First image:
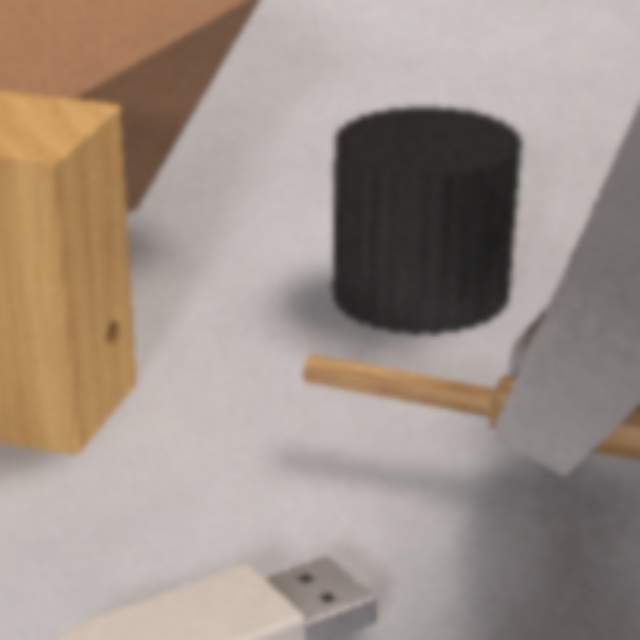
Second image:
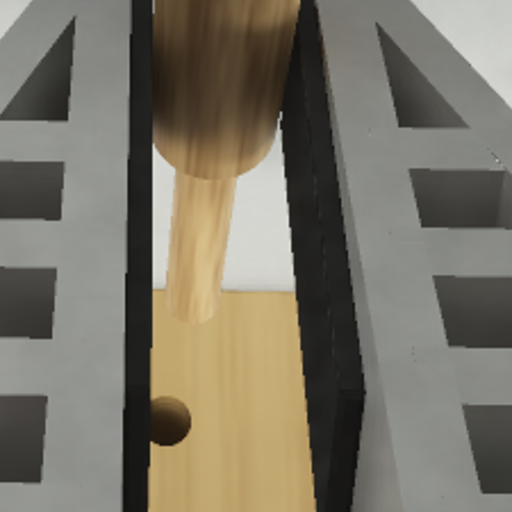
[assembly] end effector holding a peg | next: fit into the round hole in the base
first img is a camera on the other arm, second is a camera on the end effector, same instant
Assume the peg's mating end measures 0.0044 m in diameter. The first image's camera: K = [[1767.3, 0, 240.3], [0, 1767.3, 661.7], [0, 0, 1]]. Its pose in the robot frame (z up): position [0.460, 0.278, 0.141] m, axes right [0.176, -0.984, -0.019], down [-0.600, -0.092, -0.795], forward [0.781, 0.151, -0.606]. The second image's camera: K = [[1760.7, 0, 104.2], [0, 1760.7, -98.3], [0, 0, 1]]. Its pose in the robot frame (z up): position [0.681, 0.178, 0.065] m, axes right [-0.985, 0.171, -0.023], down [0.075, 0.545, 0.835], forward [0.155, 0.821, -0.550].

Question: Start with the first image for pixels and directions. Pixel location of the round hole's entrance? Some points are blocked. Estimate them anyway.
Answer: (112, 334)
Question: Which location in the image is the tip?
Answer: (307, 368)
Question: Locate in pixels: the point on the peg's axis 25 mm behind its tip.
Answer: (467, 398)
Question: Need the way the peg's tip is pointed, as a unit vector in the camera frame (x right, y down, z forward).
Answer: [-0.94, -0.22, 0.26]
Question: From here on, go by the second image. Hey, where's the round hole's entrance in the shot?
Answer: (166, 420)
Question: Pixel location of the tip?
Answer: (191, 297)
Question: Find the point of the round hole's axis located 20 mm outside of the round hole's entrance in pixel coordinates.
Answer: (172, 350)
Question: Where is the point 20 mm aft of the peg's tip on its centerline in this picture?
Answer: (204, 186)
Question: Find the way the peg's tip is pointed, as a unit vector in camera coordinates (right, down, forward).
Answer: [-0.01, 0.58, 0.82]
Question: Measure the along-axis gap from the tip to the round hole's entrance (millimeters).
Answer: 32.6
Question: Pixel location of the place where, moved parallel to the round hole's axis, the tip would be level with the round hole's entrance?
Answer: (178, 421)
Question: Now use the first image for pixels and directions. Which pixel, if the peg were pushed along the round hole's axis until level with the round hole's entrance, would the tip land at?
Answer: (109, 338)
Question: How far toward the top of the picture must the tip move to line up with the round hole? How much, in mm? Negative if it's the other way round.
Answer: 0.6
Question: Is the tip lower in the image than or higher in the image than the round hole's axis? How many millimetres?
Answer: 0.6 mm lower
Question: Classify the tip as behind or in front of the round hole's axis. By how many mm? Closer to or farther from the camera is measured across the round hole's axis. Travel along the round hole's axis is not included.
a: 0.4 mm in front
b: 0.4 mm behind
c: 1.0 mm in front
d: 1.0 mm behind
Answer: c
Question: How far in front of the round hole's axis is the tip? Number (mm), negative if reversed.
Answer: 1.0
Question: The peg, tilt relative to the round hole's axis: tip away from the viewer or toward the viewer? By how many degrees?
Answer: 1° toward
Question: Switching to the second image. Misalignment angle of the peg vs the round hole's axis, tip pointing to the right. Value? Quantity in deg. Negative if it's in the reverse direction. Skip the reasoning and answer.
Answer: 0
